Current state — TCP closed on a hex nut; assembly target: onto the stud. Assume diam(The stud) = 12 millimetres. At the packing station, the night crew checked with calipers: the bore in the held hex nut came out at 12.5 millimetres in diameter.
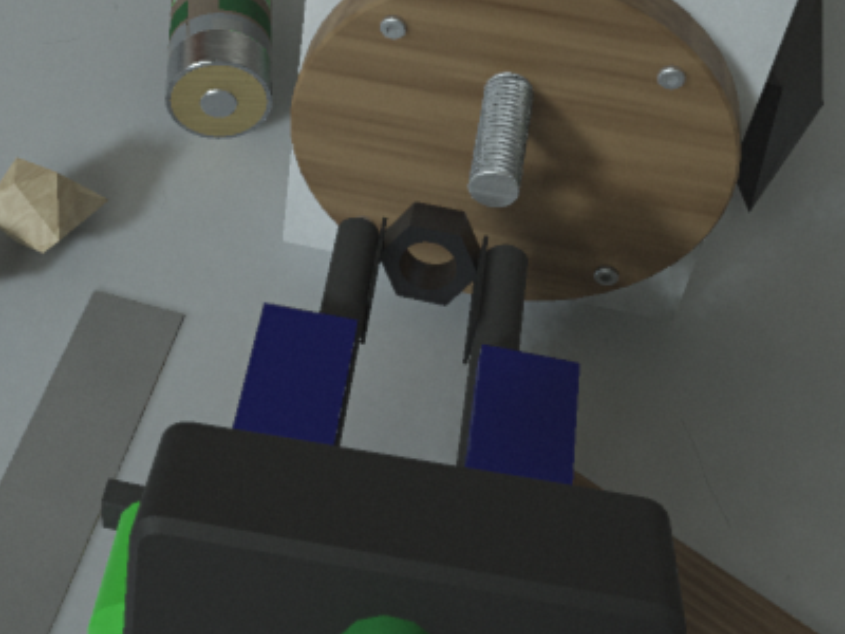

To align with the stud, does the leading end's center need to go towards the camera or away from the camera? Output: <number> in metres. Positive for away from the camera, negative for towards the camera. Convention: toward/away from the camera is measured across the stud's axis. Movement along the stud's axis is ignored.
-0.0054
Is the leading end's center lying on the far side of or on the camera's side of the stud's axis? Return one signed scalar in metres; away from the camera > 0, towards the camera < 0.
0.0054
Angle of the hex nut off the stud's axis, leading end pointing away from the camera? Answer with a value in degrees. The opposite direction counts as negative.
13.3
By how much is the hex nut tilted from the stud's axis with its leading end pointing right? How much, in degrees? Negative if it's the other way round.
-0.2
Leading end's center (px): (432, 240)
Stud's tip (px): (493, 190)
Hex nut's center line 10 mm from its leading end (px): (428, 265)
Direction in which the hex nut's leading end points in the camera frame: [0.24, -0.49, 0.84]
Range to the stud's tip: 35.3 cm
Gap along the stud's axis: 0.0139 m
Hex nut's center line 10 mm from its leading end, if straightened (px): (426, 273)
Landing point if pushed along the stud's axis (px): (441, 197)
